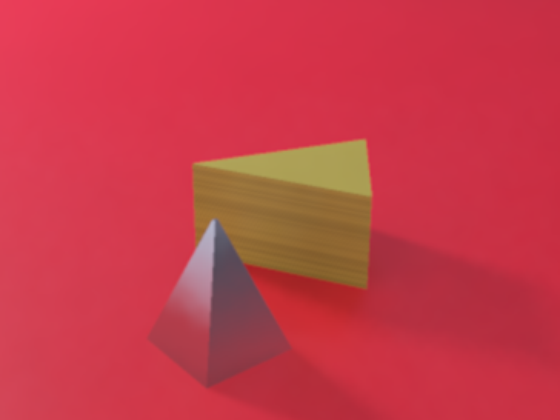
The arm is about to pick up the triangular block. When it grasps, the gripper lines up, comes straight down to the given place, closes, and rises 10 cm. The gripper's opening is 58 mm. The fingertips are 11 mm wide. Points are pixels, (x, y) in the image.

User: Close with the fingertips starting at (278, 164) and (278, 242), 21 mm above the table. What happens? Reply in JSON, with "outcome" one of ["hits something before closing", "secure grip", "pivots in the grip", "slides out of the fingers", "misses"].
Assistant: {"outcome": "secure grip"}
